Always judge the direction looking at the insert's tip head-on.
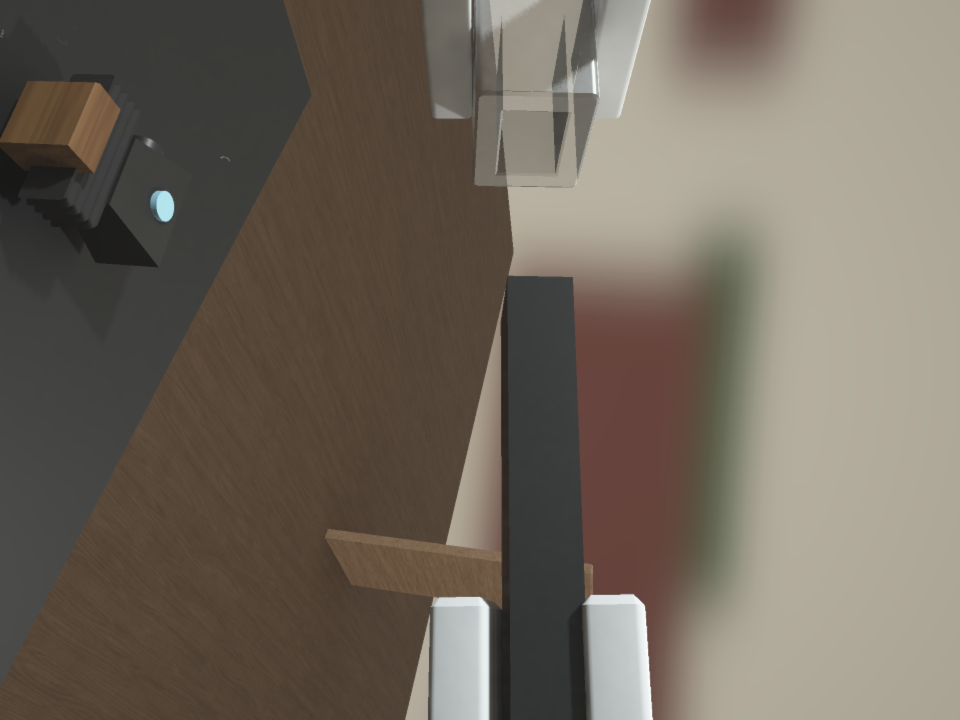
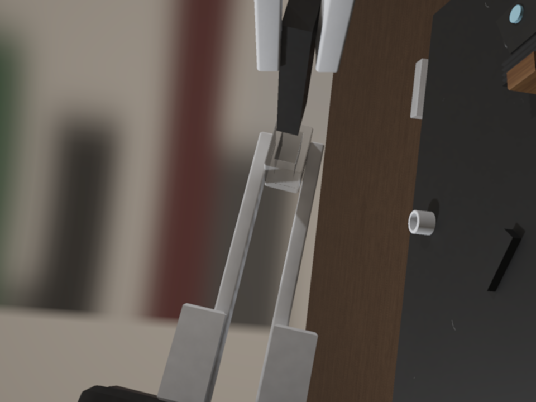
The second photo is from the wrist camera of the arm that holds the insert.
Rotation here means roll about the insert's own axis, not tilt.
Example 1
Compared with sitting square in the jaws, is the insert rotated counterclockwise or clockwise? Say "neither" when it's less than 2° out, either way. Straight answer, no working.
counterclockwise

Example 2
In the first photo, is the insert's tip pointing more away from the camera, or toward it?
away
